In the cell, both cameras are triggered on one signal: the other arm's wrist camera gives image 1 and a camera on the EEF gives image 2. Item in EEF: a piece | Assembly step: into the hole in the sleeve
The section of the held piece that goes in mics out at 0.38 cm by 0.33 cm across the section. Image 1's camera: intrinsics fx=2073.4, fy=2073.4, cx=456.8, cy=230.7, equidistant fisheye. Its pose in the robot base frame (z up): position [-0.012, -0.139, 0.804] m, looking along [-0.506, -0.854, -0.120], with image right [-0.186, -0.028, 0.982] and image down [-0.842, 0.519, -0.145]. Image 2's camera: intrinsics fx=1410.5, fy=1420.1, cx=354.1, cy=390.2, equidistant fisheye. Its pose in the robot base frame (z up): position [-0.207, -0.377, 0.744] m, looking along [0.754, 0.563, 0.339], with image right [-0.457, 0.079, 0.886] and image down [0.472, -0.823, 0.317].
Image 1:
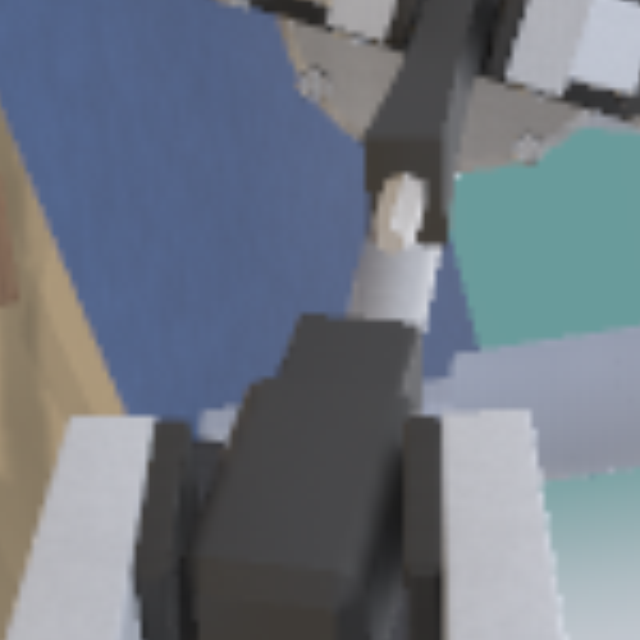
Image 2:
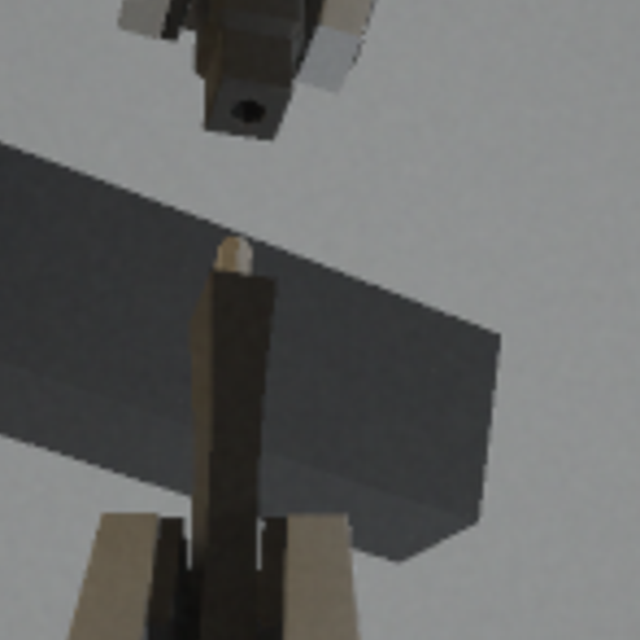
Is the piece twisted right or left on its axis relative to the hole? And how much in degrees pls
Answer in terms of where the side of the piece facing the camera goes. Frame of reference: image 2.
Can't tell exactly from this view: probably between 4° left and 32° right. I'd look again from closer, or from another side.
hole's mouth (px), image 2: [247, 112]
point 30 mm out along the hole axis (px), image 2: [245, 327]

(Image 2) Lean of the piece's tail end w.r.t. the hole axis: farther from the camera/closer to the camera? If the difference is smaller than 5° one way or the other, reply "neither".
neither

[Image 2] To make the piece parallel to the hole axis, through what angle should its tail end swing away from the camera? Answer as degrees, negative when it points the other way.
-1
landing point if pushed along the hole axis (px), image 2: [237, 91]
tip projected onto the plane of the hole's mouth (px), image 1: [337, 401]
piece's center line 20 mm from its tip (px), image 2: [227, 409]

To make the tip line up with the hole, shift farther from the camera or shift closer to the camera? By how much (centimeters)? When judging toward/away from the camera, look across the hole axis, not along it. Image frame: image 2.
0.35 cm farther
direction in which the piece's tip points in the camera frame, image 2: [-0.01, -0.87, 0.49]
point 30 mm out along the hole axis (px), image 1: [431, 157]
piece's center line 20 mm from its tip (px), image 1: [427, 115]
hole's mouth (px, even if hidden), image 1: [362, 369]
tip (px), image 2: [234, 242]
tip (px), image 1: [391, 241]

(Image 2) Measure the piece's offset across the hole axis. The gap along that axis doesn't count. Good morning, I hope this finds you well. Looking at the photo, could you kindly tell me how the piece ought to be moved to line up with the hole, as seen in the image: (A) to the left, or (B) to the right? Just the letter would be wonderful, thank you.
B

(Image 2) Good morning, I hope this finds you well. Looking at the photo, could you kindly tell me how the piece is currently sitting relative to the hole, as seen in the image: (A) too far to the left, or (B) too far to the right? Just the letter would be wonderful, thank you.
A

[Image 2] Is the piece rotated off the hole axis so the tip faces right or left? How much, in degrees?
1° right
